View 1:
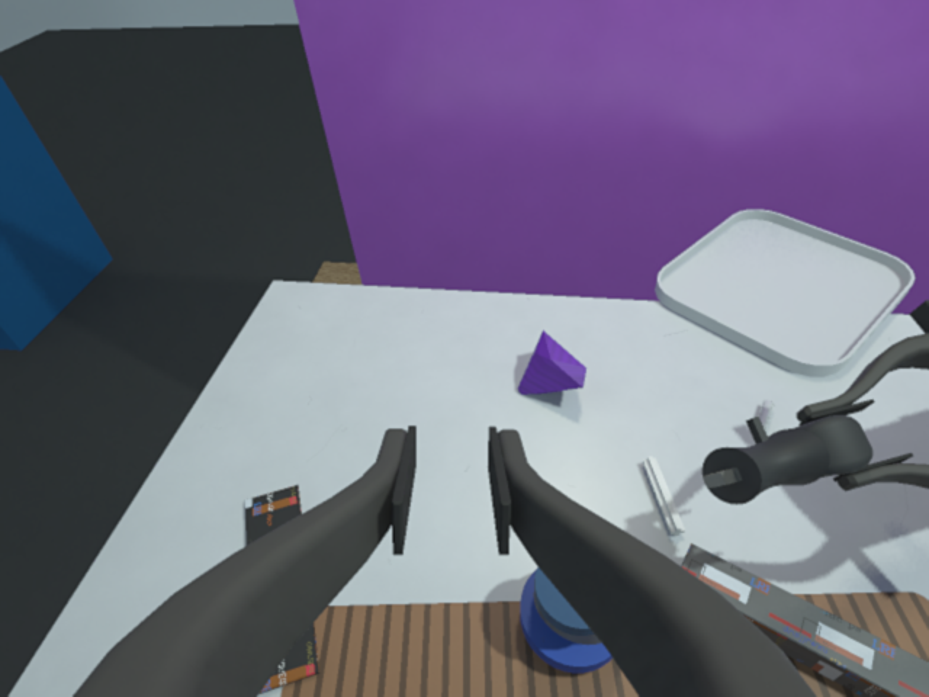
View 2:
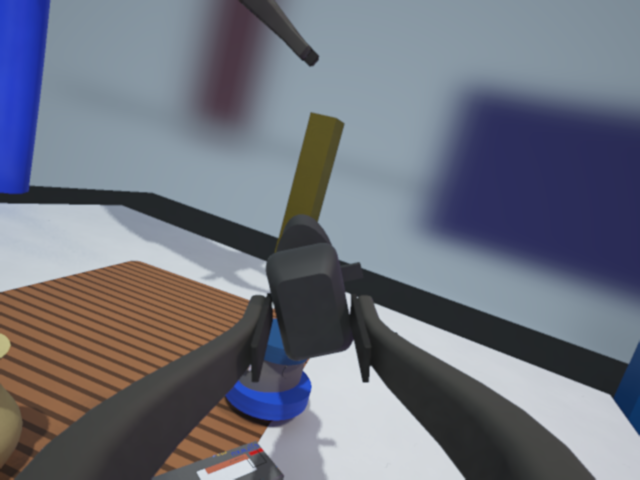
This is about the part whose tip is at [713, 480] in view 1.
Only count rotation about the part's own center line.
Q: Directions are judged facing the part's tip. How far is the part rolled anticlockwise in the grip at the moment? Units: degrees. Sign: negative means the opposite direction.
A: -12
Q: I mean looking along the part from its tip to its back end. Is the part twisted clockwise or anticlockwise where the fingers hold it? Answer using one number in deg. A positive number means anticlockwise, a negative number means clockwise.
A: -12
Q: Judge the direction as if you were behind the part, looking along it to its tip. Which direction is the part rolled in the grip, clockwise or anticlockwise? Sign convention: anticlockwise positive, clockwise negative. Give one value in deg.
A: 12
